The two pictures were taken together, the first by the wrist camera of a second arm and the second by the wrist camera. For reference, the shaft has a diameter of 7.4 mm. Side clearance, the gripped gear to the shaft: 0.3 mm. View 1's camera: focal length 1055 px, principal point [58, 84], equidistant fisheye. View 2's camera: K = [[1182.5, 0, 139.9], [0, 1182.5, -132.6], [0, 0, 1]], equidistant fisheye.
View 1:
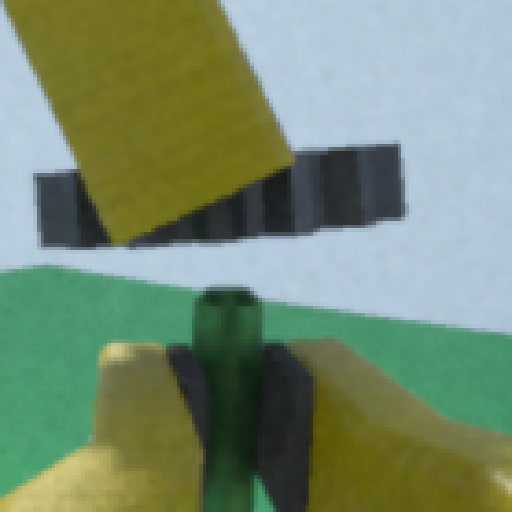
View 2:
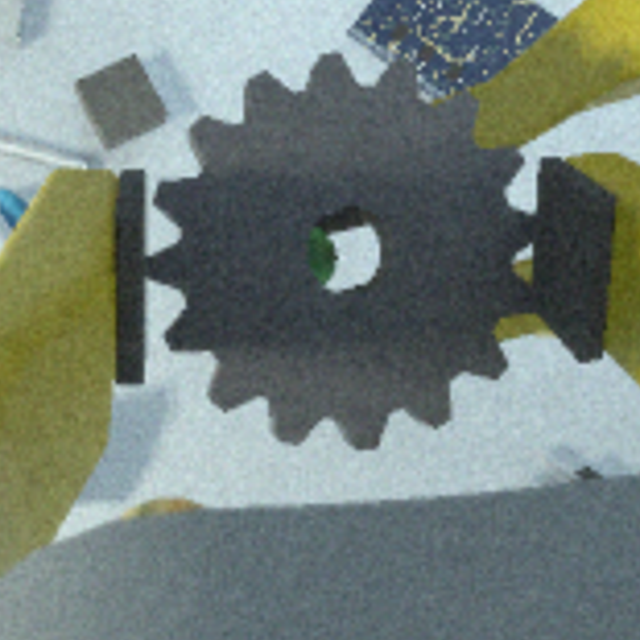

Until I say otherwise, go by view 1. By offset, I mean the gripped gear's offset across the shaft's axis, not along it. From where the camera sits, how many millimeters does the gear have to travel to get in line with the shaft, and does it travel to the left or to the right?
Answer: 0.8 mm, to the right
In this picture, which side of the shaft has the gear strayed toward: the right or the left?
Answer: It has strayed toward the left.
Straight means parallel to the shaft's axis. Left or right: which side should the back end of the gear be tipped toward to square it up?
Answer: Right
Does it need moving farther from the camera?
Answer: Yes.
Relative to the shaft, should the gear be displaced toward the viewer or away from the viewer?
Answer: Away from the viewer
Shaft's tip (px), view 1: [228, 287]
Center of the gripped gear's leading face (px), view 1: [222, 231]
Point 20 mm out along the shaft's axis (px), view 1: [232, 95]
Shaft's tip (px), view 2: [303, 256]
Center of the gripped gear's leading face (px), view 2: [339, 253]
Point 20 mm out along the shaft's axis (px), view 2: [326, 226]
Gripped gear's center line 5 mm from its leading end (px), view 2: [346, 251]
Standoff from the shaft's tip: 6.0 mm
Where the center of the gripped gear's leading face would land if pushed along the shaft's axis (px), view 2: [331, 261]
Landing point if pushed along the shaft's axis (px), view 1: [221, 290]
